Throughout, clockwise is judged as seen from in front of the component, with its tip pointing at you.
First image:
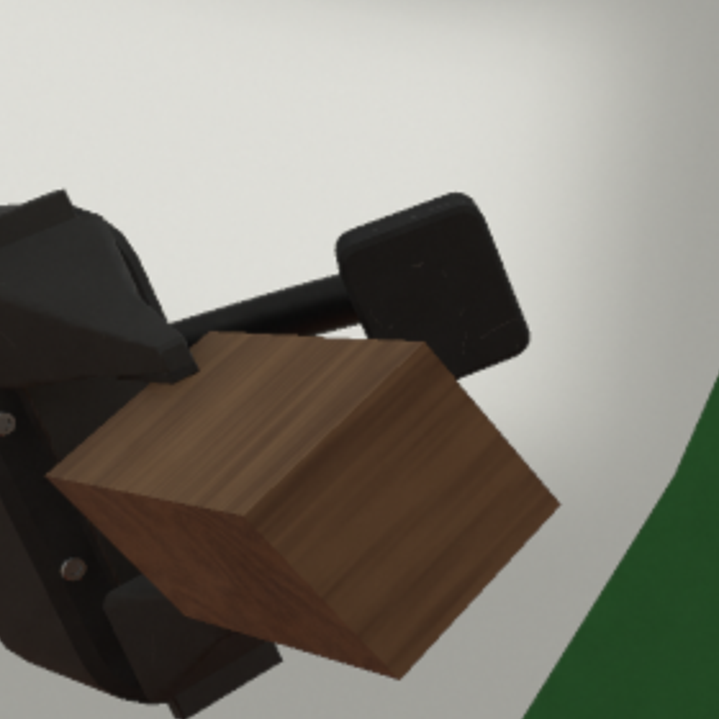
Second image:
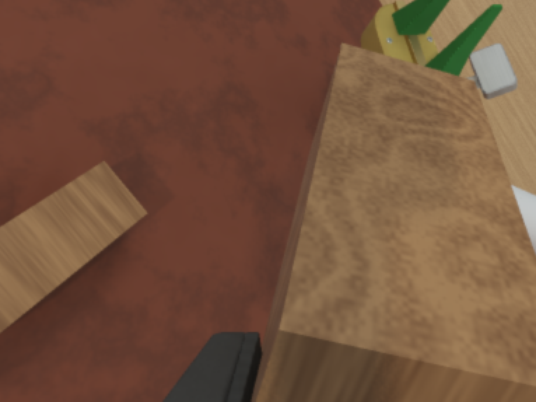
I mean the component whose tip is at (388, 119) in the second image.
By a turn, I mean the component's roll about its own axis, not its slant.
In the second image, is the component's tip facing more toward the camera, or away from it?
away
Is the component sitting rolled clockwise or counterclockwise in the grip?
counterclockwise
